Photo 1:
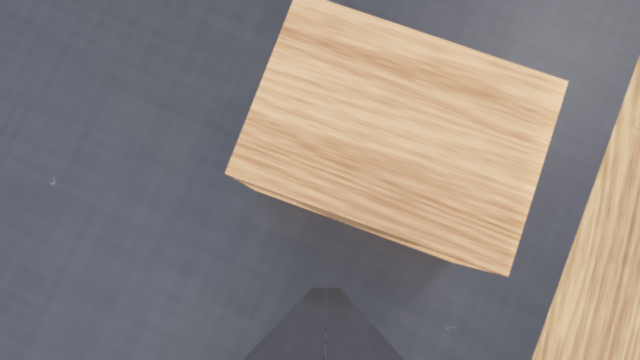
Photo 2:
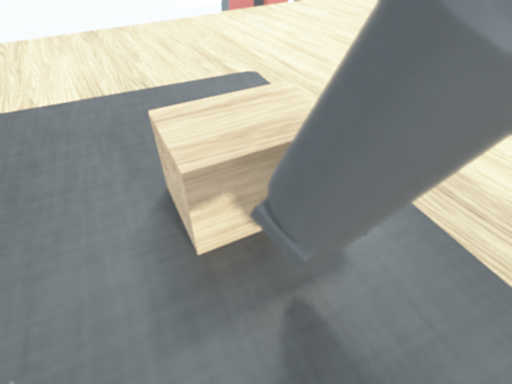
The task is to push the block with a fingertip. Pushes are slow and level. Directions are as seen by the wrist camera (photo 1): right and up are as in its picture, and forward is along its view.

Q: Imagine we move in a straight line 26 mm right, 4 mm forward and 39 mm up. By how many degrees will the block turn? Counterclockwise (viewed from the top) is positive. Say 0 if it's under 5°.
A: 17

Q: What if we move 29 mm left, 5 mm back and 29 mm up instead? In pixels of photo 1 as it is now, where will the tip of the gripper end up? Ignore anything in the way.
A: (243, 216)
